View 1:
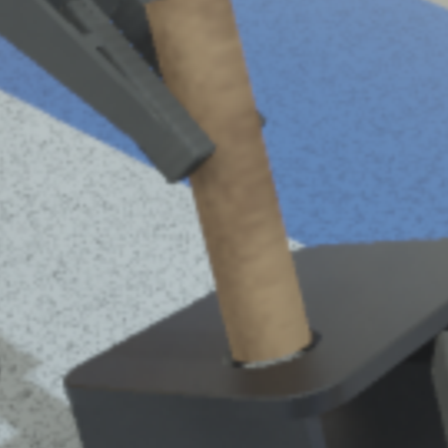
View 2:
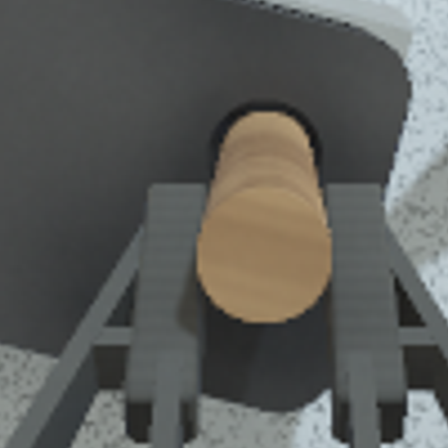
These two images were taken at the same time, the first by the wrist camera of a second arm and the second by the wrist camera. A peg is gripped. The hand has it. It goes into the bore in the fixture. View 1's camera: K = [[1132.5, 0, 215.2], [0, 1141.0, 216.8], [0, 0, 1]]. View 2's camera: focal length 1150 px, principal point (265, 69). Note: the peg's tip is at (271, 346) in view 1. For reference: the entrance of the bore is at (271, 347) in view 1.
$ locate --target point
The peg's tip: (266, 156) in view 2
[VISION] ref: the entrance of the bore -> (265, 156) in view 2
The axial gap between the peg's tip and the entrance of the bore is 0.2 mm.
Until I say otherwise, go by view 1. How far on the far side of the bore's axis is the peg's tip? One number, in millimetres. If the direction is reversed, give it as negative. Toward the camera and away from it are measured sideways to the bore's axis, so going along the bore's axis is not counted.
0
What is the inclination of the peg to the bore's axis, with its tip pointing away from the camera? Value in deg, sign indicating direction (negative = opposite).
0
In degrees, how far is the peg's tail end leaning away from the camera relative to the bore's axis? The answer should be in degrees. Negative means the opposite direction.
0
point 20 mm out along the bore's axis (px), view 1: (242, 224)
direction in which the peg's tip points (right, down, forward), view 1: [0.24, 0.95, 0.18]
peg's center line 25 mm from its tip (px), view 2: (265, 191)
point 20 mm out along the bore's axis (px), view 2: (264, 183)
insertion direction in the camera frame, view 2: [0.00, -0.09, 1.00]
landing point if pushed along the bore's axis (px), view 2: (266, 155)
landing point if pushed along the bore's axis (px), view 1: (271, 347)
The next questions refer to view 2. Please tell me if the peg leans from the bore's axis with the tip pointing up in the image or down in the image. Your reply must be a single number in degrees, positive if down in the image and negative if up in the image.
0
